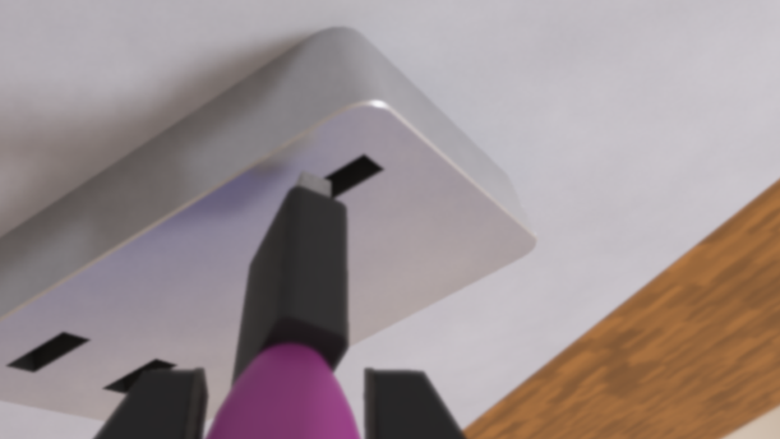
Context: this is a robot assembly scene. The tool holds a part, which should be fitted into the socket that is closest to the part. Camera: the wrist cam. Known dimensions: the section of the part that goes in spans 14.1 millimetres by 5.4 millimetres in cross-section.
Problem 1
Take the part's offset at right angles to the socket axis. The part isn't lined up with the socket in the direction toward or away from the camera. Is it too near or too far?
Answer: Too near
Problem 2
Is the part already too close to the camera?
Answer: Yes
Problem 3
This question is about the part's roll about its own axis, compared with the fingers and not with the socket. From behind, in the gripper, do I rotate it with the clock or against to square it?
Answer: against
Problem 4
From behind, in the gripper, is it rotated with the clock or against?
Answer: with
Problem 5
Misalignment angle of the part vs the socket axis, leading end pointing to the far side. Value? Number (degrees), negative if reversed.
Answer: +29
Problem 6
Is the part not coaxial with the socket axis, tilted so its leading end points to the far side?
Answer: Yes
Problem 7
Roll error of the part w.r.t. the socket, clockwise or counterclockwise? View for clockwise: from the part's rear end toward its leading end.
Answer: Counterclockwise
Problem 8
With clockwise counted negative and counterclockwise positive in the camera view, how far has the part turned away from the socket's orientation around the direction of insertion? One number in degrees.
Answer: +29°
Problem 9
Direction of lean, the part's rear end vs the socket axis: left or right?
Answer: Left
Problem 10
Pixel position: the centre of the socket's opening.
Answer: (337, 183)
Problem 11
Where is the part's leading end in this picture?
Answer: (300, 205)
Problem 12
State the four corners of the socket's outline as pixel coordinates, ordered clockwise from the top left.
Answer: (291, 197), (363, 155), (382, 169), (312, 210)
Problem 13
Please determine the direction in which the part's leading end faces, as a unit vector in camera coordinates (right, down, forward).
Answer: [0.00, -0.47, 0.89]
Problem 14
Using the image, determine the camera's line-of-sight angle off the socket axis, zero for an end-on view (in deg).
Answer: 58
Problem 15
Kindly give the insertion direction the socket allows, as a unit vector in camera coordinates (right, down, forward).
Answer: [-0.27, -0.78, 0.57]
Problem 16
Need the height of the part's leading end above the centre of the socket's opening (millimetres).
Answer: 5.3
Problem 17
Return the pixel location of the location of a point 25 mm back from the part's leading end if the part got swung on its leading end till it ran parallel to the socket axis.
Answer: (338, 333)
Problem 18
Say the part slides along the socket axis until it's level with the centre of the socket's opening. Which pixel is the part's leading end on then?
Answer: (292, 181)
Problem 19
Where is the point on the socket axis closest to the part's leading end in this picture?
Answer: (345, 207)
